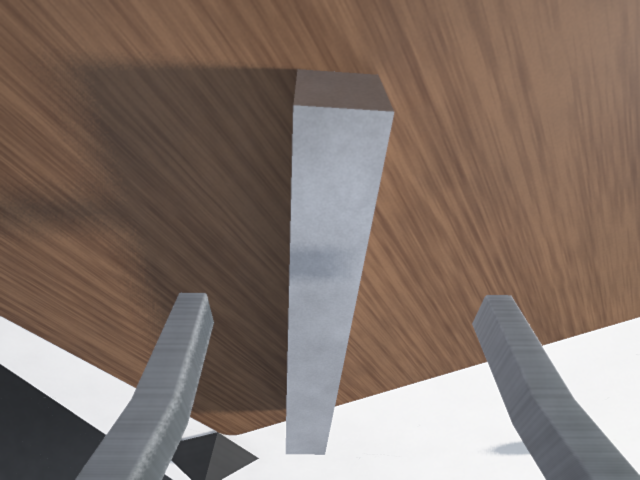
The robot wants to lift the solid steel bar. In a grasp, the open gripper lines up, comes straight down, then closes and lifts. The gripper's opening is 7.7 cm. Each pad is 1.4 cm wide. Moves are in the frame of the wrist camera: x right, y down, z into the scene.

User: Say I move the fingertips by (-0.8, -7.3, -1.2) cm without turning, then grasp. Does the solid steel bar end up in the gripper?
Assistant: No.

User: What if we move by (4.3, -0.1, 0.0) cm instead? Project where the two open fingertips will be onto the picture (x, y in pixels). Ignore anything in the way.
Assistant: (361, 304) and (626, 306)

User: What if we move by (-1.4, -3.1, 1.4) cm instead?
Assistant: (180, 204) and (417, 207)

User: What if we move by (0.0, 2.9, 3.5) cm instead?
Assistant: (237, 368) and (439, 369)

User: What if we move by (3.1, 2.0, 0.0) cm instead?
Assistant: (319, 378) and (585, 379)
